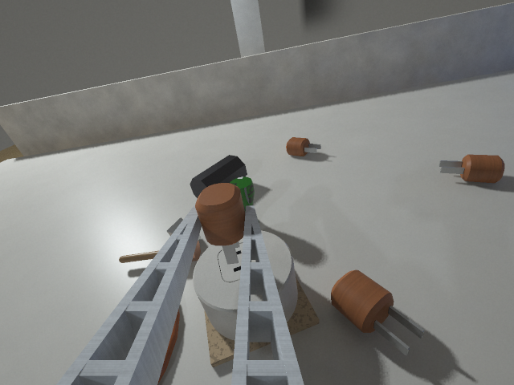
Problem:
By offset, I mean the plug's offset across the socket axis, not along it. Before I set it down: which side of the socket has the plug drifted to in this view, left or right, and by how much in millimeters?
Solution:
Left, 1 millimeter
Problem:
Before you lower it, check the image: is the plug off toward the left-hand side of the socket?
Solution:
Yes
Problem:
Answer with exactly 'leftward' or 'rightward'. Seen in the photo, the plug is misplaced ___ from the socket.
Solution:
leftward
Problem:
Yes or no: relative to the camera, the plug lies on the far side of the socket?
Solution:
No
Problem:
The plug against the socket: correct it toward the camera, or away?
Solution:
away
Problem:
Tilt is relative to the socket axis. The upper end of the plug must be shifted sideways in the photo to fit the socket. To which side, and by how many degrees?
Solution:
Left, 1.9°
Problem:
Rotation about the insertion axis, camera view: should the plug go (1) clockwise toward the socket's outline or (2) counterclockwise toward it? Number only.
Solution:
2
